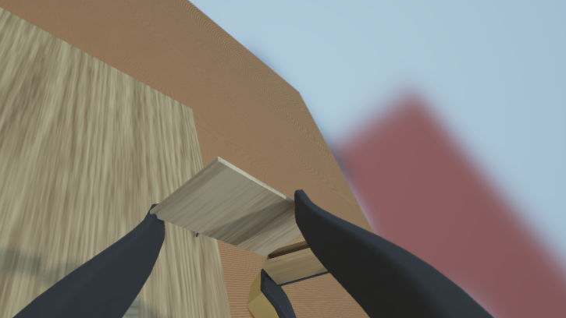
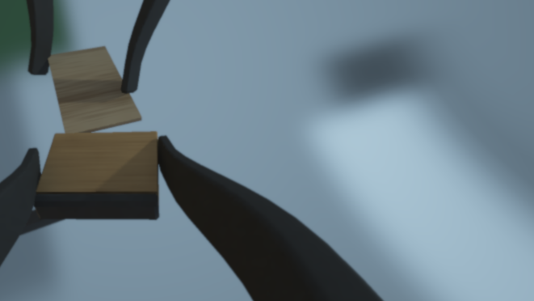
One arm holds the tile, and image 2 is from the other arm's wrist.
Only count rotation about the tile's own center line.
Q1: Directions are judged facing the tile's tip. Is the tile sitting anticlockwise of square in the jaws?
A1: no
